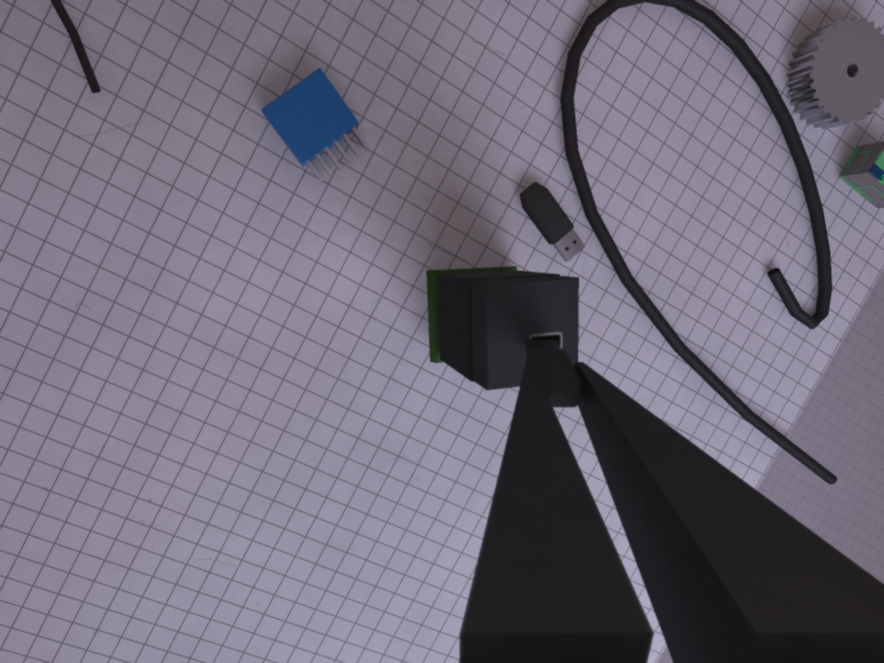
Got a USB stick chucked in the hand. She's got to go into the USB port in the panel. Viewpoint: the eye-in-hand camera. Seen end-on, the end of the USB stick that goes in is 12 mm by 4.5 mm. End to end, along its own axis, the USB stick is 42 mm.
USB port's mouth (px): [545, 341]
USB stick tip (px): [540, 344]
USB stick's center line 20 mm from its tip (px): [550, 368]
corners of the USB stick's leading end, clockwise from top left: [525, 339], [556, 339], [555, 350], [525, 350]
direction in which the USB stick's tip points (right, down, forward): [0.00, -0.40, 0.92]
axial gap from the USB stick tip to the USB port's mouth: 3.4 mm
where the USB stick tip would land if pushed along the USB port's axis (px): [536, 343]

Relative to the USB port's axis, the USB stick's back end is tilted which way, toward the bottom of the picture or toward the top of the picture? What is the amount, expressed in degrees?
19° down

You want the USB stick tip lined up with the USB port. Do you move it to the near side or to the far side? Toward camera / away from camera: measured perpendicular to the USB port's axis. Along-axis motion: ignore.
far side

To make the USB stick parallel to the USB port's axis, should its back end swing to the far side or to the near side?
far side

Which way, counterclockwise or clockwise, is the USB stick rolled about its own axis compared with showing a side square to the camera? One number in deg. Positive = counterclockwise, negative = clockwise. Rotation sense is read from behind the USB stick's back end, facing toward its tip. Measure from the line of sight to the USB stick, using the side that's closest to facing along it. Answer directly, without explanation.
-24
